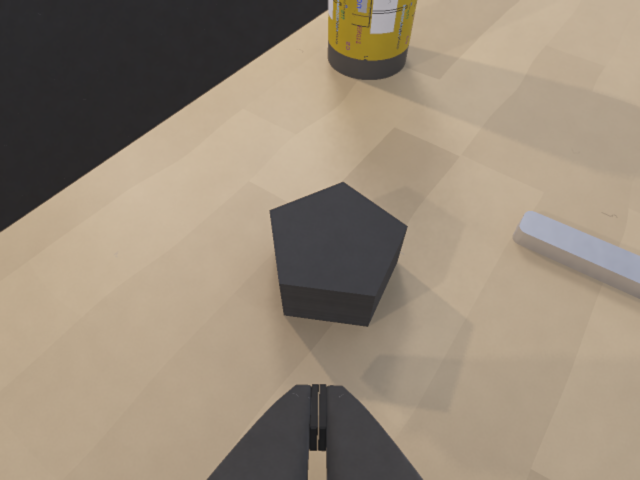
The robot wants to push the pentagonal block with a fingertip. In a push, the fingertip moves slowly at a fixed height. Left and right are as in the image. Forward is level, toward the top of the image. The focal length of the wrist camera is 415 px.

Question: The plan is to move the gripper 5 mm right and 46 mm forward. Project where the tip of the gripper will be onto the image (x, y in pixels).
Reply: (330, 280)

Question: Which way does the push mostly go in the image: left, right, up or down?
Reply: up

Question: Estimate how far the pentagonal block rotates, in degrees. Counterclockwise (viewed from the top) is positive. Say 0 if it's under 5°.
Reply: 0
